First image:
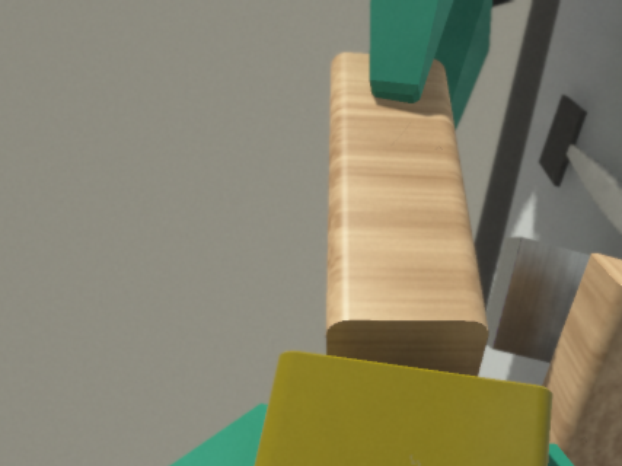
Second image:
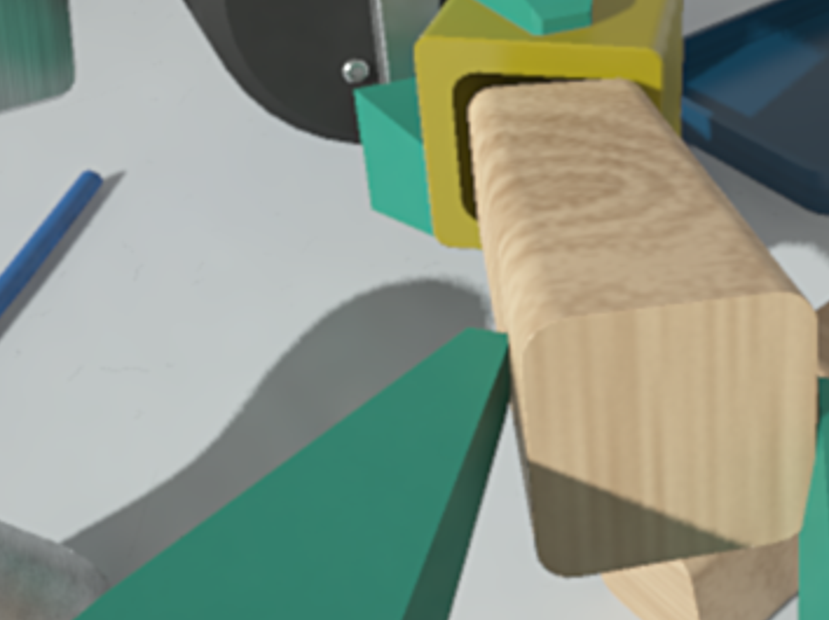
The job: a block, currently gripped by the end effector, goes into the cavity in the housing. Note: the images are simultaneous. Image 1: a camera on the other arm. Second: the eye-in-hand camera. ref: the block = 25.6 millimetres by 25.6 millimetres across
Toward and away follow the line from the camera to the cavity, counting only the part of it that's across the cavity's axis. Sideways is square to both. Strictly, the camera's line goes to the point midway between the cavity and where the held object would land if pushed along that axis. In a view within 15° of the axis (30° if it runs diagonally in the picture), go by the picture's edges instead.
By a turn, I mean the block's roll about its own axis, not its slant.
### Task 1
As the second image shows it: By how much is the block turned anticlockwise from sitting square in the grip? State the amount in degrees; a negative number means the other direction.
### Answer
9

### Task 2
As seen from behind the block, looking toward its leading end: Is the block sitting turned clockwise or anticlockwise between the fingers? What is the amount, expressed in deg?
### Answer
anticlockwise, 9 degrees

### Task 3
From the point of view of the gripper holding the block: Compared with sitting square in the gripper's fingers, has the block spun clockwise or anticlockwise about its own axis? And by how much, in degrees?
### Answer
anticlockwise, 9 degrees

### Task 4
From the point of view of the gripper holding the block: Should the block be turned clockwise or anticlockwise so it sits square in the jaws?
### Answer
clockwise
